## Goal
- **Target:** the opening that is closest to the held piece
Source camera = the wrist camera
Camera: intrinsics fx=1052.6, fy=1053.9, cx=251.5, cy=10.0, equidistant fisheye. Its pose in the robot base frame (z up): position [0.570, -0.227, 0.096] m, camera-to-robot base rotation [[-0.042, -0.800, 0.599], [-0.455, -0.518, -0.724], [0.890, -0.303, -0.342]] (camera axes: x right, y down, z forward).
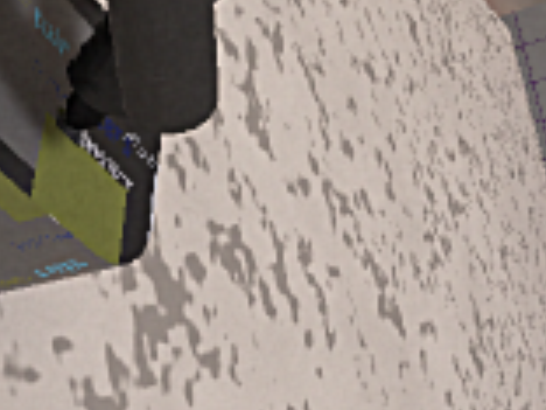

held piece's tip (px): (73, 124)
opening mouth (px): (69, 126)
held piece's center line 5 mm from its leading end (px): (93, 99)
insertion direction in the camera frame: [-0.89, 0.30, 0.34]
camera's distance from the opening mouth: 13.1 cm

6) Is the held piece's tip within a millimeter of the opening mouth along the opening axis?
yes
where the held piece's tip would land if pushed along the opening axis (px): (68, 126)

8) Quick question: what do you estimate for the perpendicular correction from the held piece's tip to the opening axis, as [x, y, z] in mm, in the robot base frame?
[0.0, -0.1, 0.0]

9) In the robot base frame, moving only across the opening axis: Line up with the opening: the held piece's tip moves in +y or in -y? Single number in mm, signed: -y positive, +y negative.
0.1

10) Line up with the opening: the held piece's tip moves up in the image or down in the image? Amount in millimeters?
down, 0.1 mm

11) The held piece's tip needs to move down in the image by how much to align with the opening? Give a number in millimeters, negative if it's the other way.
0.1

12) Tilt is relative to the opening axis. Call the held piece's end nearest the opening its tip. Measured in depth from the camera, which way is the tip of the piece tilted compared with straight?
Away from the camera

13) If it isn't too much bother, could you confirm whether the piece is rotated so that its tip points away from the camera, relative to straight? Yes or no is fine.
Yes

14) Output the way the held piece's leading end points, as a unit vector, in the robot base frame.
[-0.22, -0.43, -0.88]

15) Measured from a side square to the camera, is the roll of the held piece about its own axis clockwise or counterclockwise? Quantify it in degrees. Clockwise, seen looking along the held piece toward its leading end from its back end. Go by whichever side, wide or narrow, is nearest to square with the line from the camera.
Can't tell exactly from this view: probably between 7° counterclockwise and 48° counterclockwise. A closer look or another angle would help.

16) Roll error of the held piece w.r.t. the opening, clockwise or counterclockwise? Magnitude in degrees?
Unclear from this view: probably between 17° clockwise and 24° counterclockwise. I'd look again from closer, or from another side.
